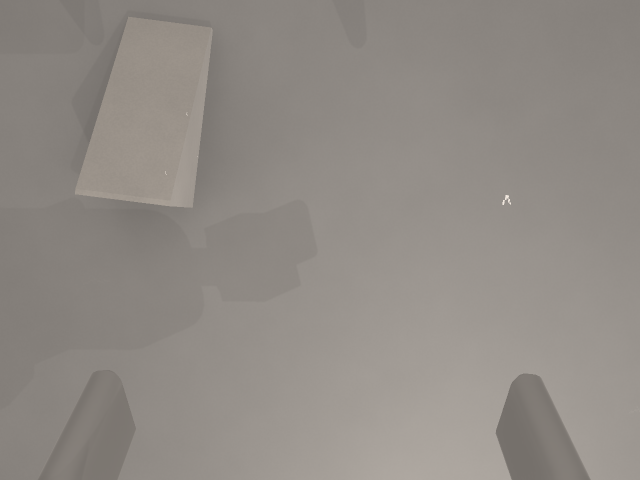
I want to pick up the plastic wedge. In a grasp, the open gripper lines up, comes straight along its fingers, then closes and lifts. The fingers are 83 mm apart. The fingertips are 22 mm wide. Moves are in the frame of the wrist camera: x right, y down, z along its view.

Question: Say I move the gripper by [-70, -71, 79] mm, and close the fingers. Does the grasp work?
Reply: Yes.

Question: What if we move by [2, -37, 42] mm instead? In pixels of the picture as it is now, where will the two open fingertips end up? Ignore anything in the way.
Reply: [190, 234] and [458, 237]

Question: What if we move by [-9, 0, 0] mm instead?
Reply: [89, 399] and [458, 402]
